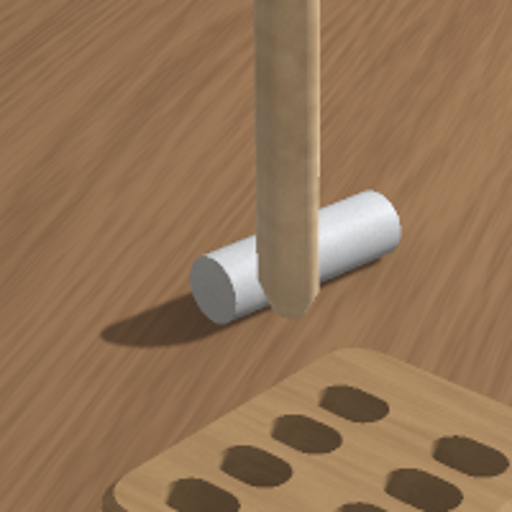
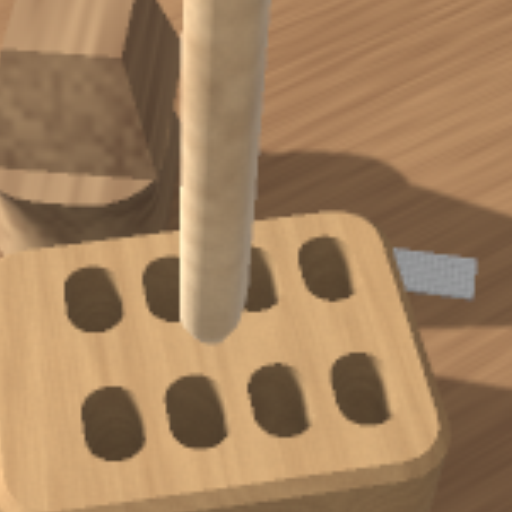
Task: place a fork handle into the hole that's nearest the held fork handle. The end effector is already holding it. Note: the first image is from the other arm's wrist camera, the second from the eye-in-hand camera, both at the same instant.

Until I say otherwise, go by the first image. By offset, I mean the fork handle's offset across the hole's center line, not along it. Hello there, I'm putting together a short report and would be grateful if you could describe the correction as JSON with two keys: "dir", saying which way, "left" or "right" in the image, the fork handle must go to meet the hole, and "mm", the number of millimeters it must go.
{"dir": "right", "mm": 2.5}

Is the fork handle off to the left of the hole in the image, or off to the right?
It's off to the left.

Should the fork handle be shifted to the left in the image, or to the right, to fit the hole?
It should be shifted to the right.

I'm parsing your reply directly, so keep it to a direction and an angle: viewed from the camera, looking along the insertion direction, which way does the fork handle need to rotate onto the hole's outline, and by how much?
counterclockwise 24°
